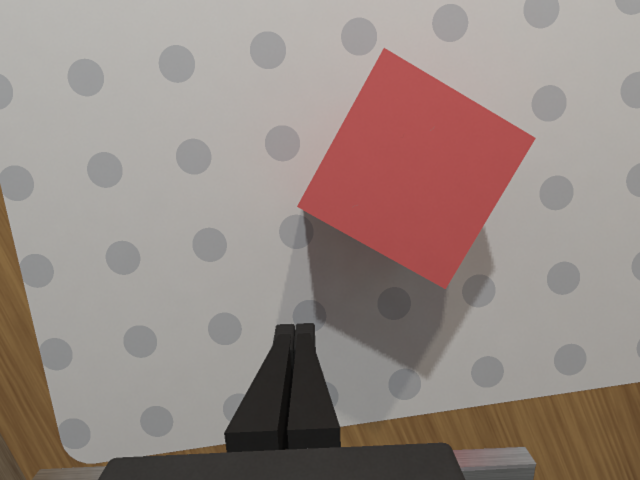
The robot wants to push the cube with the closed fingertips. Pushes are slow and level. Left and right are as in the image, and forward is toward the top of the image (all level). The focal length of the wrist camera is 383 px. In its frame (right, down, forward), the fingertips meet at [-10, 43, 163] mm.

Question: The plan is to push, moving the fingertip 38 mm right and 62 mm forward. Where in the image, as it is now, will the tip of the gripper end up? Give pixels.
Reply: [387, 193]

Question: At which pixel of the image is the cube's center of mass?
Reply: [396, 177]

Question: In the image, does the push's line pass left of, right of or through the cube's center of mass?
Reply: Through it

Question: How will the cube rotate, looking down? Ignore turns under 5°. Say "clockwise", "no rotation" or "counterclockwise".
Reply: no rotation
